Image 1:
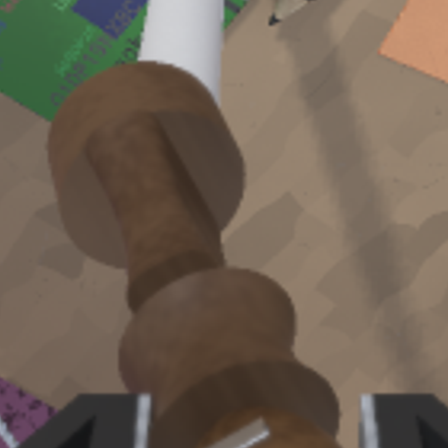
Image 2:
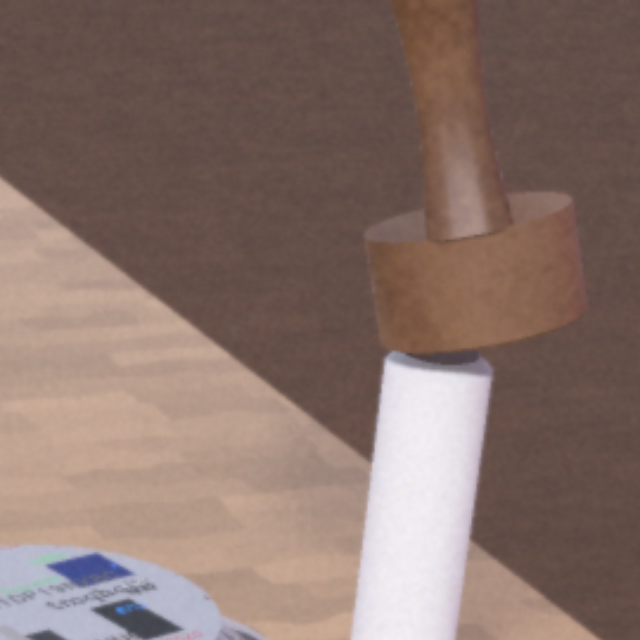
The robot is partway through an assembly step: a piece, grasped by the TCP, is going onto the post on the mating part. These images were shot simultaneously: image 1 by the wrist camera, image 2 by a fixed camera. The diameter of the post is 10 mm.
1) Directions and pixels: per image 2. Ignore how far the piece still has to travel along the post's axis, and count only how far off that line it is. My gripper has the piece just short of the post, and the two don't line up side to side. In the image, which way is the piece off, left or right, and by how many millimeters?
Right, 3.6 mm

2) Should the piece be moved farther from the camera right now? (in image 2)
Yes

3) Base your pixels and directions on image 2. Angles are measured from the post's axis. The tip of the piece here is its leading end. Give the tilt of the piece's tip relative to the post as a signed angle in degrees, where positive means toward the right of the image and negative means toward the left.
+15.9°

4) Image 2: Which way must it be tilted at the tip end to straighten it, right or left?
left

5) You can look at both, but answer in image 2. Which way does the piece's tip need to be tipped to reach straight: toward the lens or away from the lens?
Away from the lens, by 5.4°.
